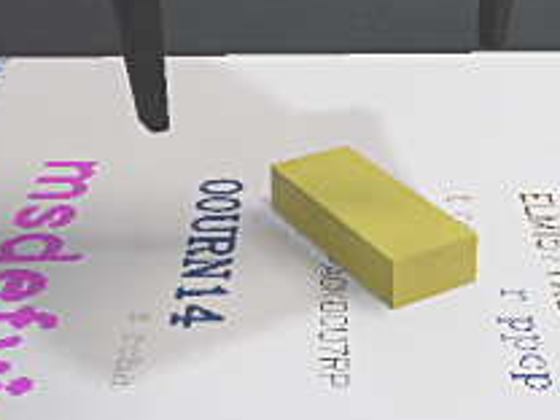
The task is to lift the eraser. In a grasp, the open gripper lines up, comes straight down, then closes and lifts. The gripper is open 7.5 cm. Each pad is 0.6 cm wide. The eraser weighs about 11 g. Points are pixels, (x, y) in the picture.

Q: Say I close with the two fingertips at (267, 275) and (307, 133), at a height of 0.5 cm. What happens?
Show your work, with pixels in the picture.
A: Way in: clear.
The fingers overlap it by 0.7 cm from their tips.
They meet a corner or a slope.
That's too steep for friction to hold.
Answer: It slips out as the fingers close.
